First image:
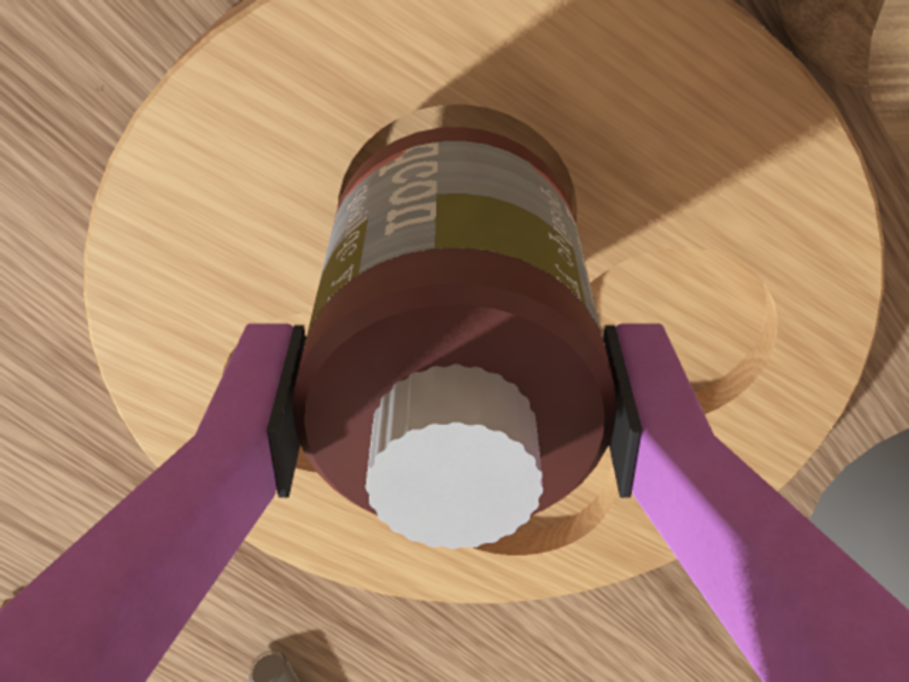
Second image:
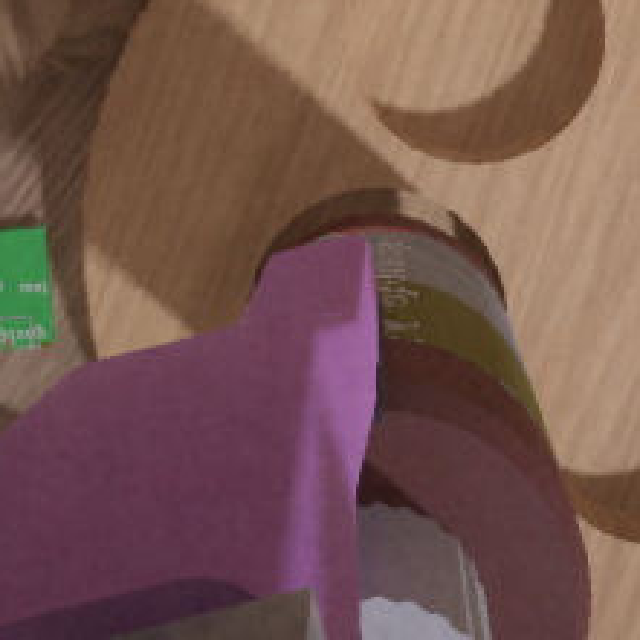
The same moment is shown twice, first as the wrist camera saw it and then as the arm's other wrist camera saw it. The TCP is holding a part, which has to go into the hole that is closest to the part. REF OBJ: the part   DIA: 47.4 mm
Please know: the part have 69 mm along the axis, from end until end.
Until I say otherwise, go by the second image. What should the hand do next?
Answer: It's lined up and straight, so slide it straight in.
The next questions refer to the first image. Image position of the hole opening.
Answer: [457, 220]
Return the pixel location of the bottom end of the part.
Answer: [454, 236]
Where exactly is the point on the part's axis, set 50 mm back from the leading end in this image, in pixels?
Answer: [454, 397]
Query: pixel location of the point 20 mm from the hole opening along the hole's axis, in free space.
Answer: [457, 271]
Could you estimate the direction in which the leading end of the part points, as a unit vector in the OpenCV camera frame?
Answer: [0.00, -0.58, 0.81]
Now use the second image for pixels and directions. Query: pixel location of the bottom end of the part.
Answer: [376, 341]
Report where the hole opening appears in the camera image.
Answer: [377, 318]
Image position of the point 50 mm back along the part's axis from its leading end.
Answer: [374, 560]
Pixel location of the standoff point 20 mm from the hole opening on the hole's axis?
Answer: [376, 376]
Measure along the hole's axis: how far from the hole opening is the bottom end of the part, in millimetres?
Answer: 7 mm
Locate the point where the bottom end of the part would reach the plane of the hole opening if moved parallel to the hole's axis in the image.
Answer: [376, 321]
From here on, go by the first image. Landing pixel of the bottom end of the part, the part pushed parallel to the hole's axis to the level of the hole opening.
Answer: [454, 219]
